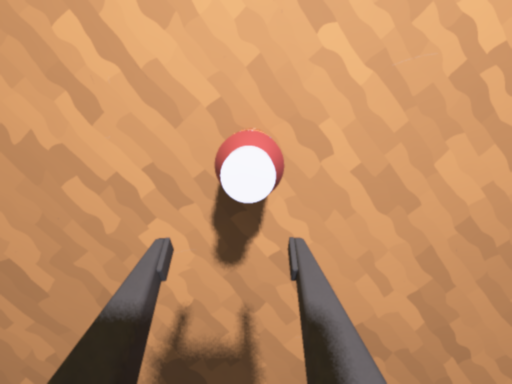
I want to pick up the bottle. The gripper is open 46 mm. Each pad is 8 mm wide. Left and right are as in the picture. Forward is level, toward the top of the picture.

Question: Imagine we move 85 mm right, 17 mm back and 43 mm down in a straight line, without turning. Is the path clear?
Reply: Yes
